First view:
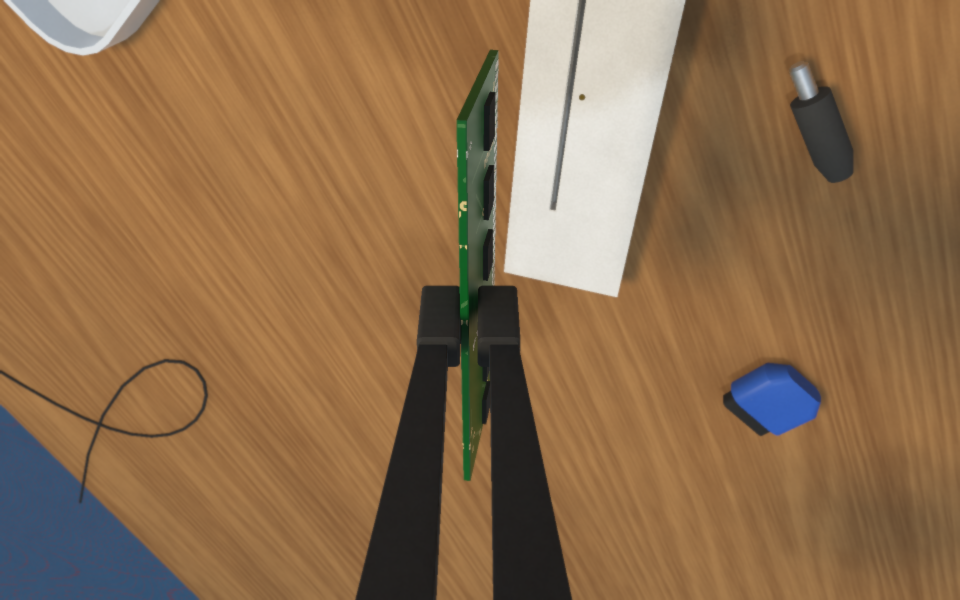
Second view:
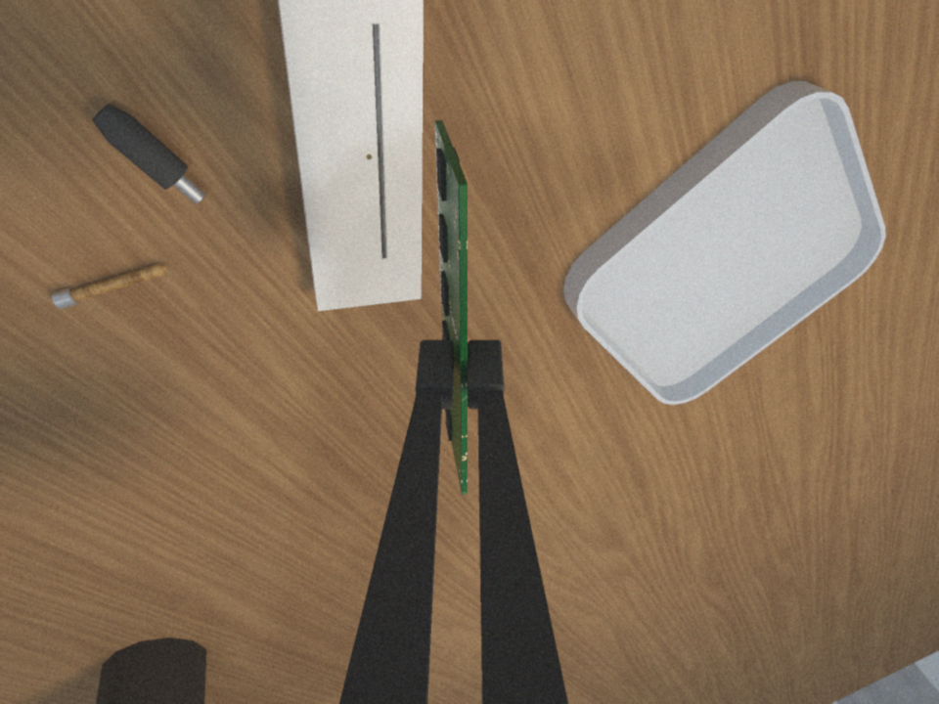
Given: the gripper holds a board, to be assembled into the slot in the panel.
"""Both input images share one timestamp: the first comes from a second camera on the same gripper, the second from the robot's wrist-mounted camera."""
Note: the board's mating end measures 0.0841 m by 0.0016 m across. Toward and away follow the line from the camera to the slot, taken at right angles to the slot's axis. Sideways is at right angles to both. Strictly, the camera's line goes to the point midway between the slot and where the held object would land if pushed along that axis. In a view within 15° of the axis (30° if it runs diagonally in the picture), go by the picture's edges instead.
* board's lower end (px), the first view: (491, 243)
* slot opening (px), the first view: (569, 94)
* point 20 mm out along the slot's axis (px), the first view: (555, 120)
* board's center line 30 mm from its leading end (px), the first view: (466, 332)
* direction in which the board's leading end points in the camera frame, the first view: [0.17, -0.61, 0.78]
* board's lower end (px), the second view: (443, 289)
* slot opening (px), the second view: (380, 156)
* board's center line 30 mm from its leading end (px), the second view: (462, 368)
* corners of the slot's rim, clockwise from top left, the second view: (372, 29), (379, 29), (386, 255), (381, 255)
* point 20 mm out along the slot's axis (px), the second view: (391, 178)
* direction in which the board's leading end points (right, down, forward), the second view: [-0.17, -0.63, 0.75]
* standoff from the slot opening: 88.1 mm
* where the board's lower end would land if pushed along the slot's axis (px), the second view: (380, 156)
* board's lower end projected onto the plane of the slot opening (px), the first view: (568, 94)
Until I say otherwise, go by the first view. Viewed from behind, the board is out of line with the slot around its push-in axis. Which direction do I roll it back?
Clockwise
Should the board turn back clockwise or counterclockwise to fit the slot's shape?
clockwise
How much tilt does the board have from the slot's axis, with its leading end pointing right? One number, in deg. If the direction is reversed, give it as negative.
-6
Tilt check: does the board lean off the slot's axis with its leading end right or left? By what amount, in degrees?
left, 6°
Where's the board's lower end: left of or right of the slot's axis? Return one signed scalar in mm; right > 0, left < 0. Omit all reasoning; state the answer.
-0.1
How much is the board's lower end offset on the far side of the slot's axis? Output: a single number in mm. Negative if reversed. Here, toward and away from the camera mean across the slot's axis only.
-0.1
